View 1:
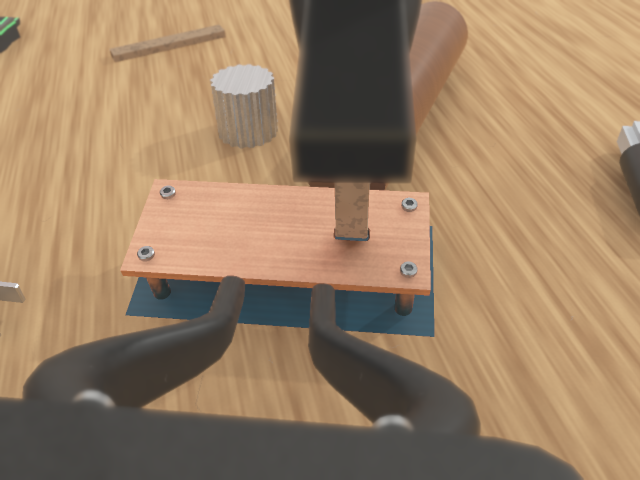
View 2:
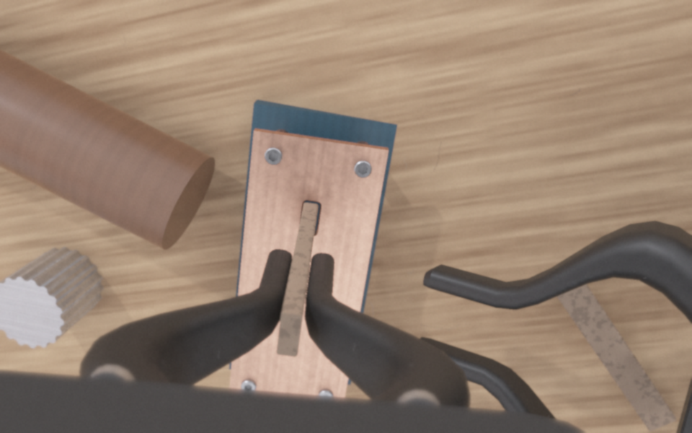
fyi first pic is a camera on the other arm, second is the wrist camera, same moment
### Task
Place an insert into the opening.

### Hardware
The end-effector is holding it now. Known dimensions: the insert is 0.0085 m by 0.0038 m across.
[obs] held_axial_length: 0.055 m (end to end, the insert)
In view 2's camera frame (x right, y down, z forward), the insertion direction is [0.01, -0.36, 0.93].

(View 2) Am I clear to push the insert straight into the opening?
Yes. It's lined up and straight, so slide it straight in.
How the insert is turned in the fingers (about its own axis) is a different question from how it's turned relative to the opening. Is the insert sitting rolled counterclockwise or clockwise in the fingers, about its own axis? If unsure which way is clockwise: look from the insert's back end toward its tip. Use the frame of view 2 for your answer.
Clockwise
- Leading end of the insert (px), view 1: [351, 232]
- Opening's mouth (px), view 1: [351, 233]
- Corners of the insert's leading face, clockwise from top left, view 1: [336, 226], [367, 227], [367, 238], [335, 236]
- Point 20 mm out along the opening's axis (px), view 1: [352, 180]
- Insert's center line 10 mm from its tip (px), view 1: [351, 207]
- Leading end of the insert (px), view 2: [309, 218]
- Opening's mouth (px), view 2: [310, 218]
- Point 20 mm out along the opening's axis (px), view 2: [304, 250]
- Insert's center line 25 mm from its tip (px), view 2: [302, 260]
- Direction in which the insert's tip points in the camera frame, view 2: [0.01, -0.36, 0.93]
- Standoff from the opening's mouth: 0.000 m
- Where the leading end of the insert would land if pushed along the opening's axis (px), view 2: [309, 218]
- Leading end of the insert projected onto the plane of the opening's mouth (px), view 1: [351, 232]
